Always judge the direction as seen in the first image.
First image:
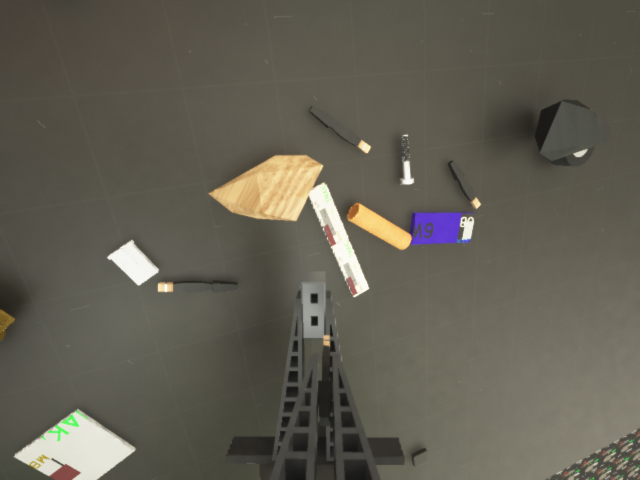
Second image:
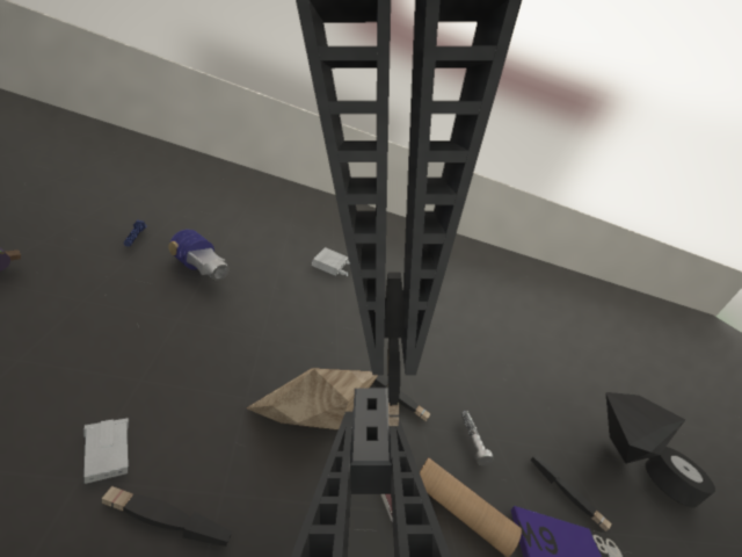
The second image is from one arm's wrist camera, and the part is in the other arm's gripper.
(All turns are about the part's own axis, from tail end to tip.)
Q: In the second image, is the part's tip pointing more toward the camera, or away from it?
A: away
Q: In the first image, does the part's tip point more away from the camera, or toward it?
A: away
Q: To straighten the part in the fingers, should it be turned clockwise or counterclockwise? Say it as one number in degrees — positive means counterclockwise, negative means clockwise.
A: 0
